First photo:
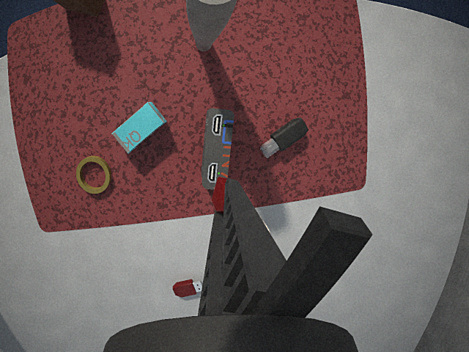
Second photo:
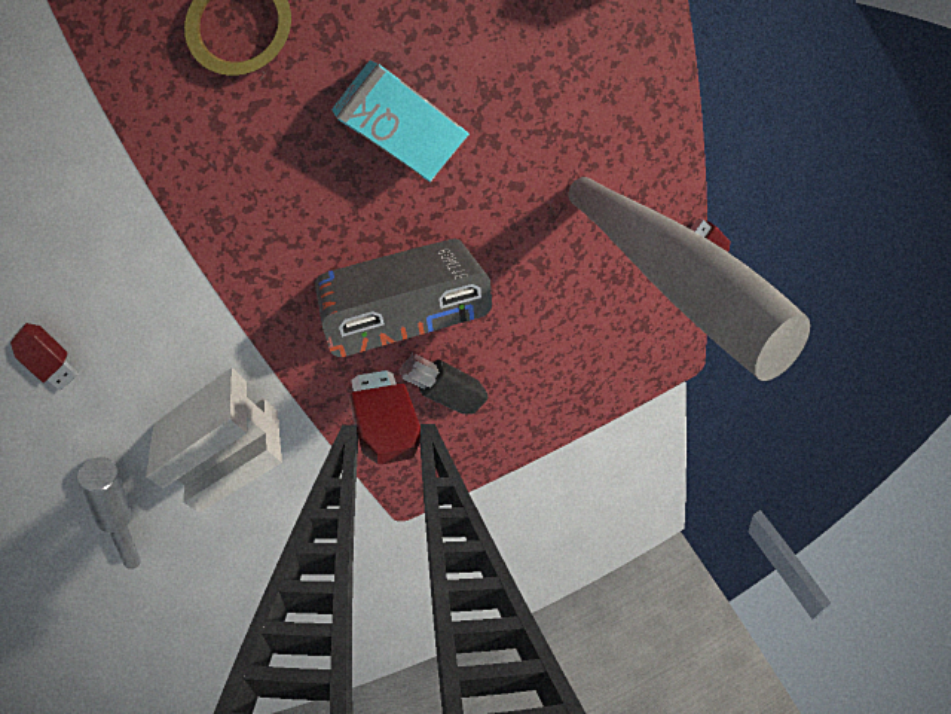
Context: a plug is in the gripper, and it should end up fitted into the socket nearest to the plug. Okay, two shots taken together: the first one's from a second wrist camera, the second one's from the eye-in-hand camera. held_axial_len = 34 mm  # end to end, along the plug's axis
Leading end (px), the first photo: (218,185)
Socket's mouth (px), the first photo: (212,172)
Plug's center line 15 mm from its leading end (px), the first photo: (222,192)
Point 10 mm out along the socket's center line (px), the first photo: (213,176)
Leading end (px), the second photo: (372,377)
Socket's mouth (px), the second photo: (361,323)
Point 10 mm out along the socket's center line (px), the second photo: (365,338)
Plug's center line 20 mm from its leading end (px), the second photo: (385,421)
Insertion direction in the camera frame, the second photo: [-0.33, -0.59, 0.74]
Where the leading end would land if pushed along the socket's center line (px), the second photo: (358,329)
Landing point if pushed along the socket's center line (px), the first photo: (215,174)
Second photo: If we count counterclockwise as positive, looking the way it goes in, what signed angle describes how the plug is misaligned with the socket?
-9.8°
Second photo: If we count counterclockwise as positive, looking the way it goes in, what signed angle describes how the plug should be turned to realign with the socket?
9.8°
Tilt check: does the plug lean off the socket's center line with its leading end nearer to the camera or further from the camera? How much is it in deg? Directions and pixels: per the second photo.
5.3 degrees nearer
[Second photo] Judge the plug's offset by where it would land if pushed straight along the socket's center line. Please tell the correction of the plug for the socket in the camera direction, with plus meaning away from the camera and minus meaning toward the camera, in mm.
-2.4 mm
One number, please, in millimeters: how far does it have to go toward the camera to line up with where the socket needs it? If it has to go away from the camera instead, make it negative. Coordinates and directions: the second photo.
+2.4 mm
